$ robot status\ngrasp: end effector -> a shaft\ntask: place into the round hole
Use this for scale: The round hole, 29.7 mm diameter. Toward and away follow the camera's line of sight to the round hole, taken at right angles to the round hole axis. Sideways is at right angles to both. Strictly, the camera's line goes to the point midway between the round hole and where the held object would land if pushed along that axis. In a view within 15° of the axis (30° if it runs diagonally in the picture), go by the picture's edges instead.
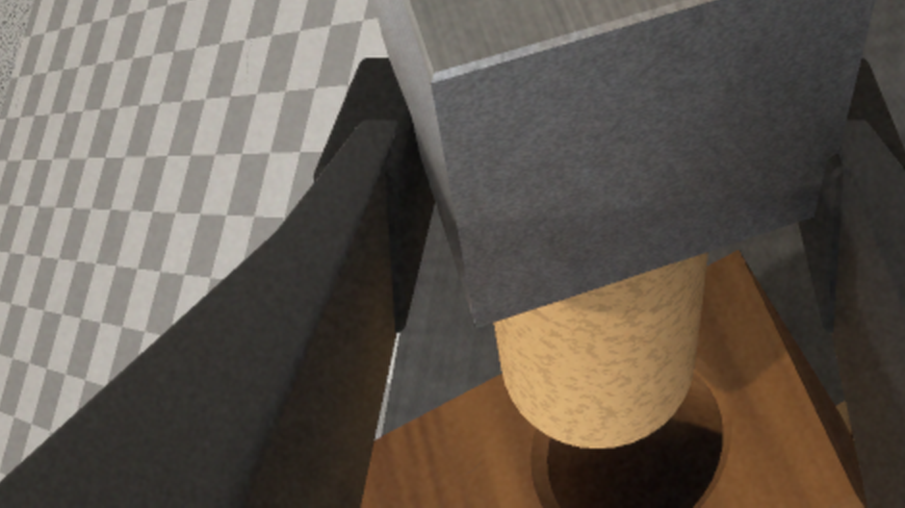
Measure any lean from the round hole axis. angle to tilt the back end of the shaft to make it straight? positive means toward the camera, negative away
-17°
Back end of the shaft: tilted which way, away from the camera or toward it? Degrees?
Toward the camera, 17°
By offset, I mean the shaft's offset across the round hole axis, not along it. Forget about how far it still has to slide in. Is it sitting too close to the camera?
No
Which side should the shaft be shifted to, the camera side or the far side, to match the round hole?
The camera side, 1.6 mm.
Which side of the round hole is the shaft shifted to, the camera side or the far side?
The far side, 1.6 mm.
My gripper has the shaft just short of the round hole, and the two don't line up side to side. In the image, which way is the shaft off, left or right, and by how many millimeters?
Right, 5.1 mm
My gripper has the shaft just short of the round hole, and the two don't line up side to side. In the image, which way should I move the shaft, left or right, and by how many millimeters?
Left, 5.1 mm
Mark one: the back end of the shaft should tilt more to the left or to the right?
left
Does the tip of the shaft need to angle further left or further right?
Further right
